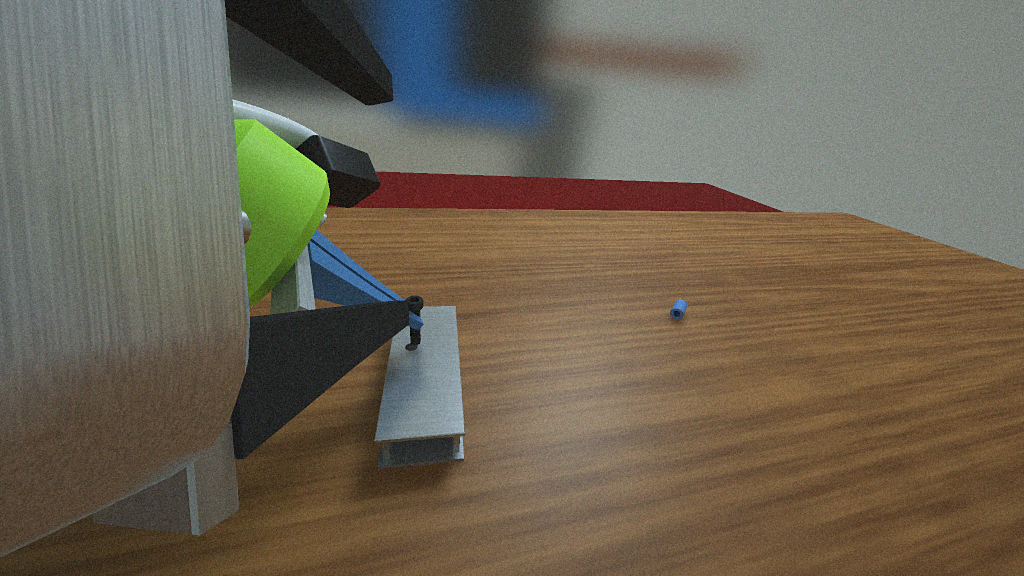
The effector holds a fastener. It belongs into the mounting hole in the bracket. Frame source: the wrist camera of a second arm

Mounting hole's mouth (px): (411, 346)
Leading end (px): (415, 342)
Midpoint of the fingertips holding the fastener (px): (418, 318)
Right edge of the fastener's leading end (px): (420, 341)
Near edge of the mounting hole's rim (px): (411, 350)
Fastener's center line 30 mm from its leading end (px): (414, 300)
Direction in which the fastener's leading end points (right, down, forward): [-0.12, 0.84, 0.53]
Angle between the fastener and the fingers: 47°
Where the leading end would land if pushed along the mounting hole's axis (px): (415, 345)
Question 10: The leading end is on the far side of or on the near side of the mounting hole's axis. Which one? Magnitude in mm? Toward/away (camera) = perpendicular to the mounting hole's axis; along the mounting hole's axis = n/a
Far side, 0.7 mm
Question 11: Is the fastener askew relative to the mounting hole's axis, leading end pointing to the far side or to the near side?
Far side
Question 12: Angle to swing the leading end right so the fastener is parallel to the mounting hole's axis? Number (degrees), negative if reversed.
+1
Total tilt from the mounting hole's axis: 3°
